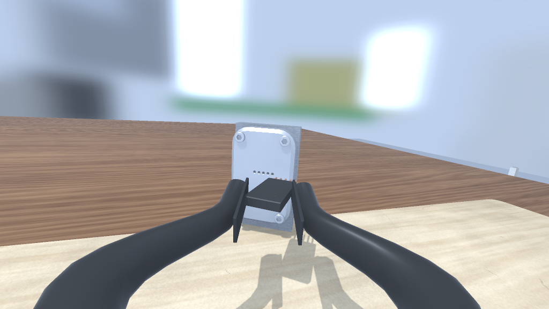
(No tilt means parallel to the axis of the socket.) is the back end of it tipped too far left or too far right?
left
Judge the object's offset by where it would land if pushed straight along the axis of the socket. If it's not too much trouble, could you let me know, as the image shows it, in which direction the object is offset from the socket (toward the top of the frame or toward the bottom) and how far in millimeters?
Toward the bottom of the frame, 0.9 mm
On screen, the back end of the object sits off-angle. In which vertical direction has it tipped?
Up
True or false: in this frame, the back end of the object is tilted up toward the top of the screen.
True
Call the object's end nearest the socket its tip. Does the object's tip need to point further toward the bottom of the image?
No
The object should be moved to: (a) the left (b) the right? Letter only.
a
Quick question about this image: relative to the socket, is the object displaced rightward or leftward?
It's displaced rightward.
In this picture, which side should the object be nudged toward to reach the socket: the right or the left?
It should be nudged toward the left.
